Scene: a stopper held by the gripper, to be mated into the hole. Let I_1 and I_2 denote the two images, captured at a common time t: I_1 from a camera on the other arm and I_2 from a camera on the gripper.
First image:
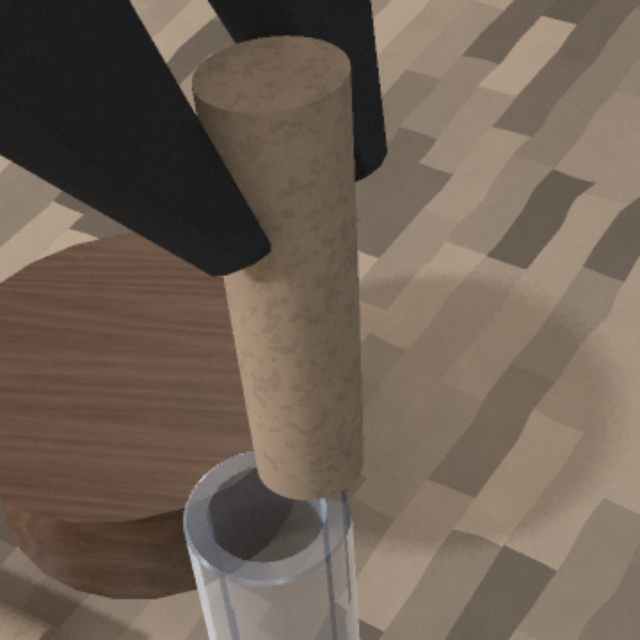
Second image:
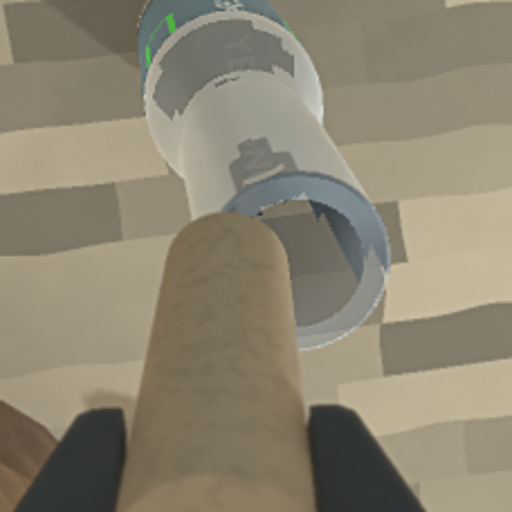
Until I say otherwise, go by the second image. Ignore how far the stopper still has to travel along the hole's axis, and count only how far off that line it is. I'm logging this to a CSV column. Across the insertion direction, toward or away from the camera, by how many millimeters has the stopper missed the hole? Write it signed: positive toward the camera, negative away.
2
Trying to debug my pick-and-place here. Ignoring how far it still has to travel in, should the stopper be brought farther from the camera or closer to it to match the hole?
Farther
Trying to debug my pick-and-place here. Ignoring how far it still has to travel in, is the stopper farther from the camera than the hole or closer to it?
Closer
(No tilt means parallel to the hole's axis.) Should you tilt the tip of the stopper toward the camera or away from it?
away
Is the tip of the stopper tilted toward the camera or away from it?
toward
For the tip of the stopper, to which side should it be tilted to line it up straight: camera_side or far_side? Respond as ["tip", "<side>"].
["tip", "far_side"]
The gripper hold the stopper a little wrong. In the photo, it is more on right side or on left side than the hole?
Left side
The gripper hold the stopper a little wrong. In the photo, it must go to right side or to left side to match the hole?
Right side
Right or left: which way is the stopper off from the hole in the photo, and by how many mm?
Left, 6 mm
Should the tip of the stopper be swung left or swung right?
It should be swung left.
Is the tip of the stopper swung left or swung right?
It's swung right.
